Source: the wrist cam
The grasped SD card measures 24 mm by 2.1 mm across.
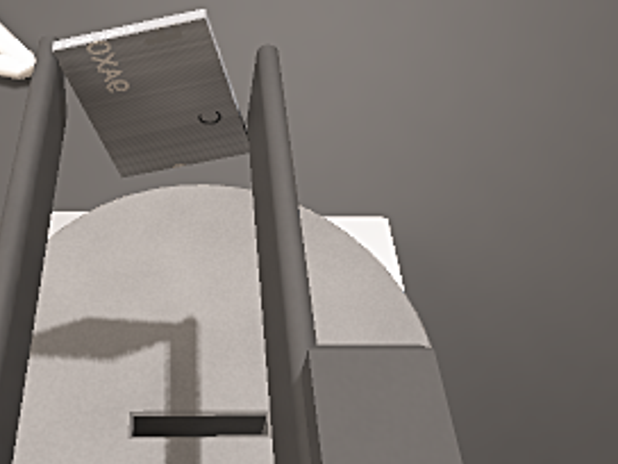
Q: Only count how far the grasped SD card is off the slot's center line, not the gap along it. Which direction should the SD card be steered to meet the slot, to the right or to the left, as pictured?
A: It should be steered to the right.
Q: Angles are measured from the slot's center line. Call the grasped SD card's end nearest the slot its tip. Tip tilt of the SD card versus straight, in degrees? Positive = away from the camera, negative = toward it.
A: +3°
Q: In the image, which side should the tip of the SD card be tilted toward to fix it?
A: Left
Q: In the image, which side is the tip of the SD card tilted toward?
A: Right
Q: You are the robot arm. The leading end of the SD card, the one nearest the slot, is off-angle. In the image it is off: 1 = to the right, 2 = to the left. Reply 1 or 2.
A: 1
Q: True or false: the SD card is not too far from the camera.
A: False
